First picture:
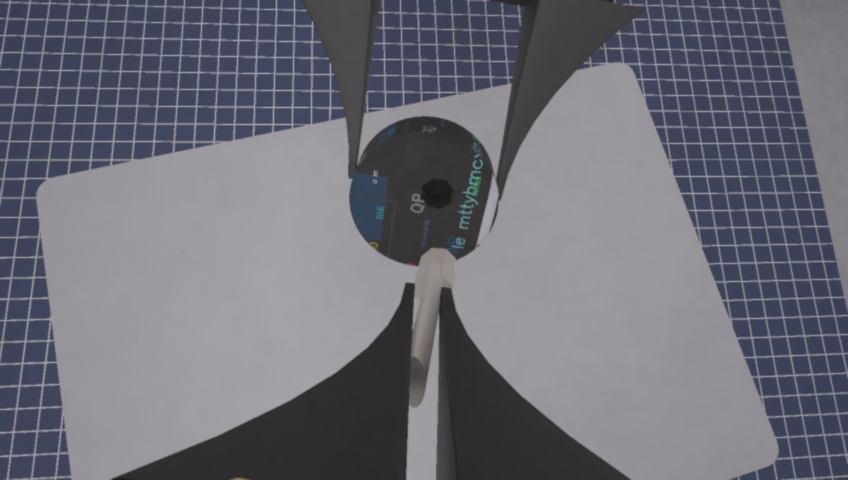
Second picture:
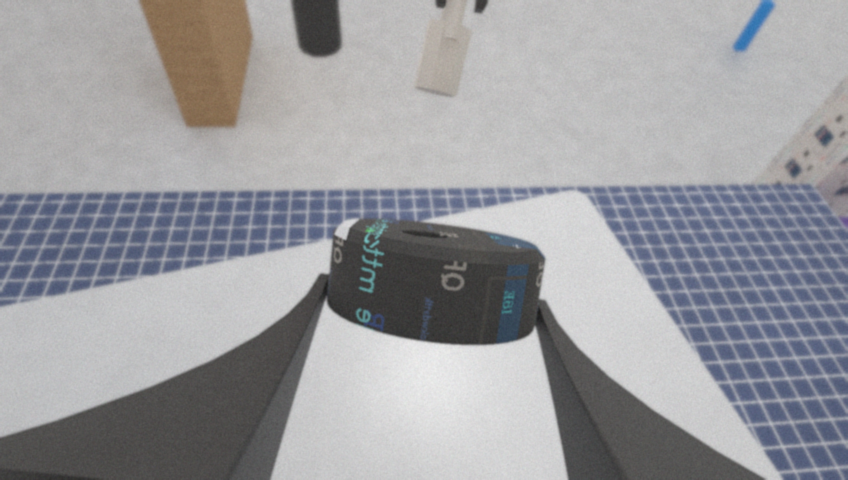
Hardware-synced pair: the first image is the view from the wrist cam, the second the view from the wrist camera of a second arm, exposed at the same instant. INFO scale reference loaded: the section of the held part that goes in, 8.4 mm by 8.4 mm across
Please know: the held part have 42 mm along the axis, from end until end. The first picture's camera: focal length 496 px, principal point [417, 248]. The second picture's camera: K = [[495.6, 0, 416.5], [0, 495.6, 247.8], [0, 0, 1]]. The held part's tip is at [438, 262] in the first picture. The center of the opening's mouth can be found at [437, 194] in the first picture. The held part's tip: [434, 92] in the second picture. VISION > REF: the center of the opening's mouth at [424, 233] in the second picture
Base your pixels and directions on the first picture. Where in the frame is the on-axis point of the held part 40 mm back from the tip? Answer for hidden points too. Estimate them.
[415, 376]
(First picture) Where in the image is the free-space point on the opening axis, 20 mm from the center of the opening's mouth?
[436, 228]
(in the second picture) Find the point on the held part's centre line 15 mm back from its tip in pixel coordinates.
[452, 13]
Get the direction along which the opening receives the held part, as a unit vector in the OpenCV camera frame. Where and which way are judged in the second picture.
[-0.12, 0.98, 0.15]
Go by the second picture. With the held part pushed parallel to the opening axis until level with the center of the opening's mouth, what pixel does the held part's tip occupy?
[417, 230]
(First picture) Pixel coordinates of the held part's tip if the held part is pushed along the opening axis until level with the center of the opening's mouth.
[439, 210]
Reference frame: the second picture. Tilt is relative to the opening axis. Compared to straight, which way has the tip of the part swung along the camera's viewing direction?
Away from the camera
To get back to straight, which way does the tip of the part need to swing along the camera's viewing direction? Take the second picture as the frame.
Toward the camera
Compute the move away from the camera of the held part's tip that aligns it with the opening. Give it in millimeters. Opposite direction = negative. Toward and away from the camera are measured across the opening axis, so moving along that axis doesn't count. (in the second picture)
-4.9
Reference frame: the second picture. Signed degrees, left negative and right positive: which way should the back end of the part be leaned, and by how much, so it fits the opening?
-6°
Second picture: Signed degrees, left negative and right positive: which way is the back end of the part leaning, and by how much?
+6°
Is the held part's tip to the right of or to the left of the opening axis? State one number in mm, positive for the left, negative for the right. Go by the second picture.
1.5
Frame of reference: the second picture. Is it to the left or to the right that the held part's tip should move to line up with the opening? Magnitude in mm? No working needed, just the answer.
Right, 1.5 mm
